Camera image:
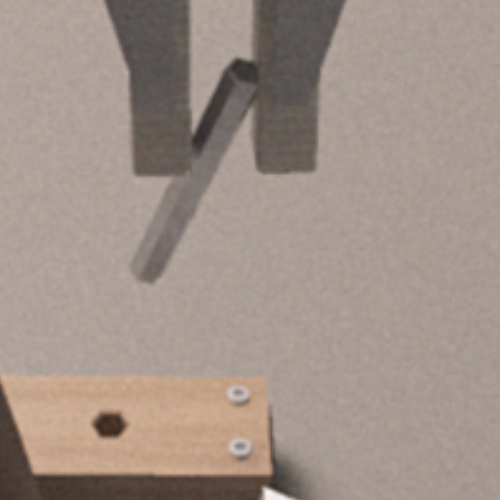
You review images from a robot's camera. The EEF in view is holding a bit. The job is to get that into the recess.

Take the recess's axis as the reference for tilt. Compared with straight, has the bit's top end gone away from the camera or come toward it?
Toward

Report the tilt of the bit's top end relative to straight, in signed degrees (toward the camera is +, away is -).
+13°

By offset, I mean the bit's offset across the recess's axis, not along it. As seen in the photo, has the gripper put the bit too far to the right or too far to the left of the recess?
It has put it too far to the right.

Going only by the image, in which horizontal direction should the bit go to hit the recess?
Leftward

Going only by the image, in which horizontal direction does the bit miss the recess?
Rightward

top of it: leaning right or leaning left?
right
